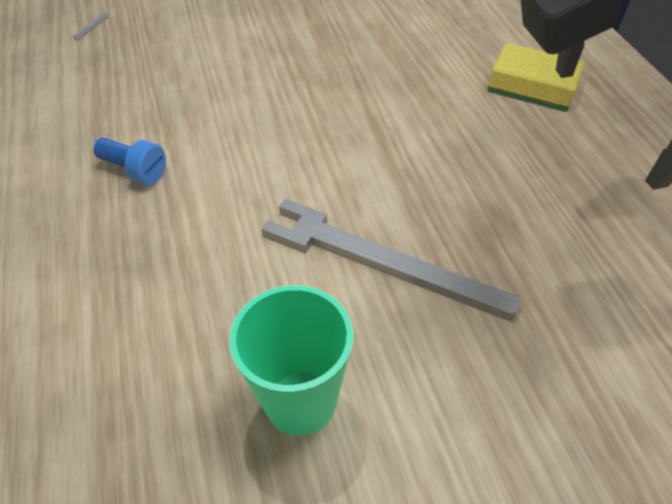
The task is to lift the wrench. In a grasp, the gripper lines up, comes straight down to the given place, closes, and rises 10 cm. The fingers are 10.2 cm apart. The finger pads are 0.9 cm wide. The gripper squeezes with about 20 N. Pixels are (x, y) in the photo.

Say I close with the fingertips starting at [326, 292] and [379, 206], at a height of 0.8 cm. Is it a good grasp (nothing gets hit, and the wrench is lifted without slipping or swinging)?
Yes
